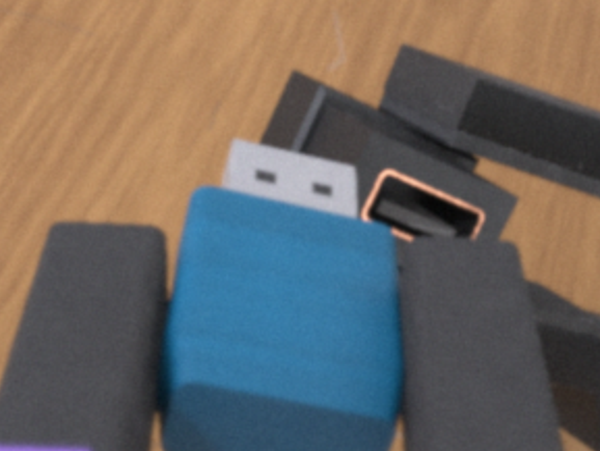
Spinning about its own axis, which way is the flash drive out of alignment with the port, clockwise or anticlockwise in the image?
It's out anticlockwise.

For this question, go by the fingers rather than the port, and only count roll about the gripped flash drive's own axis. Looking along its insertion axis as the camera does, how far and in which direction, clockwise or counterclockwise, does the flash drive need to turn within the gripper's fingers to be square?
It needs to turn 11.9° counterclockwise in the fingers.

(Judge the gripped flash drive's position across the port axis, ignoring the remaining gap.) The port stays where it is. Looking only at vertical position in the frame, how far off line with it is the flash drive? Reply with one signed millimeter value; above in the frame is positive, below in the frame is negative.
+7.2 mm

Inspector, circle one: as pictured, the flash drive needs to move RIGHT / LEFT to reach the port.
Right

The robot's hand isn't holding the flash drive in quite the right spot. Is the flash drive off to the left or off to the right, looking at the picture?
It's off to the left.

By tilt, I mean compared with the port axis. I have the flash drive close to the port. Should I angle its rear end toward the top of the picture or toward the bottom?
Top

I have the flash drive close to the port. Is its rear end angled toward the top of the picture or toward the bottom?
Bottom

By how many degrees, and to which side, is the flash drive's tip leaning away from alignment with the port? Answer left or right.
19.0 degrees, right
